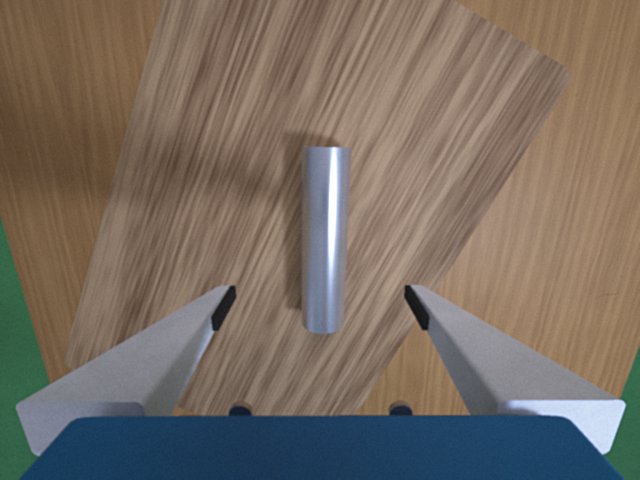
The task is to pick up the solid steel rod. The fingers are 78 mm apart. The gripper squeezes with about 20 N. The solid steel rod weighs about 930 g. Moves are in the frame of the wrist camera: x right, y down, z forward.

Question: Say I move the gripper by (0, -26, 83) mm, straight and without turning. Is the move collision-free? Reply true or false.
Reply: true

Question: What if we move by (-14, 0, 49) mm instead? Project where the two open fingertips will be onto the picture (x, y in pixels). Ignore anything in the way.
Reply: (234, 278) and (360, 277)

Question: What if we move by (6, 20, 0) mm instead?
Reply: (249, 333) and (417, 333)

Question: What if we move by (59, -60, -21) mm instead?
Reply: (370, 148) and (566, 147)

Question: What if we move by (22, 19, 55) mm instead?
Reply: (293, 306) and (415, 305)

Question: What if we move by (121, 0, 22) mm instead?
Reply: (473, 284) and (619, 284)

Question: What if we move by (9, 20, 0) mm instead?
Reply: (255, 334) and (422, 334)

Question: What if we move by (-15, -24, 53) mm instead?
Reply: (234, 238) and (358, 238)

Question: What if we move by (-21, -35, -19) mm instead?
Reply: (172, 212) and (365, 212)
